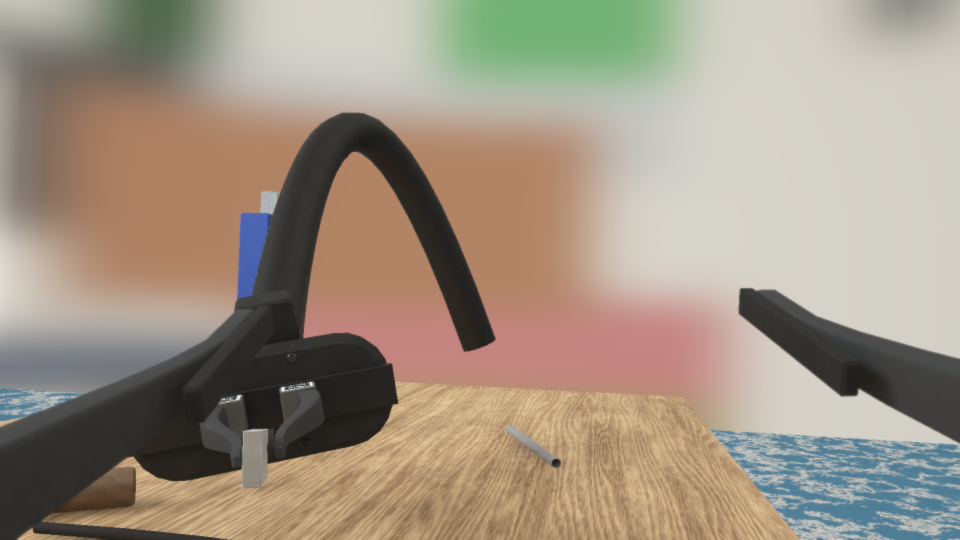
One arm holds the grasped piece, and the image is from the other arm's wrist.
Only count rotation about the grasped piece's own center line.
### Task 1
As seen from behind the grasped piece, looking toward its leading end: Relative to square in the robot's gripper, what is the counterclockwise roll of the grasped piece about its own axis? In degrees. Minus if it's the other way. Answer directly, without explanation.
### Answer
10
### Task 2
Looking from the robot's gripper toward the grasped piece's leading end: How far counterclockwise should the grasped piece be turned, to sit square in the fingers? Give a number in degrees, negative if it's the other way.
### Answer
-10
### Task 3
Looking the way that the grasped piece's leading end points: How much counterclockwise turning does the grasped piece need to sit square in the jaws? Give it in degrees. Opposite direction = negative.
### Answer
-10
